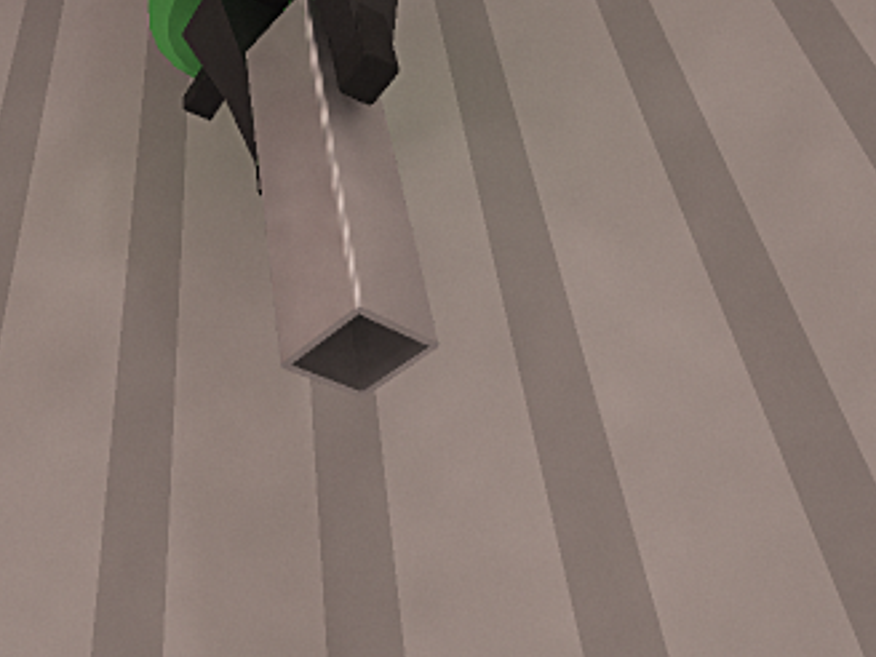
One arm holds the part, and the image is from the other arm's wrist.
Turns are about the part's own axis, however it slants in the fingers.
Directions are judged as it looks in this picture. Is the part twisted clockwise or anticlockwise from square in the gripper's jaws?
Clockwise
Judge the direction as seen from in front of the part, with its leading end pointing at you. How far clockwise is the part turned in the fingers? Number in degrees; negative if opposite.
8.8
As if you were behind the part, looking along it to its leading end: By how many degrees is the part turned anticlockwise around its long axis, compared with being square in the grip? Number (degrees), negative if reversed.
8.8
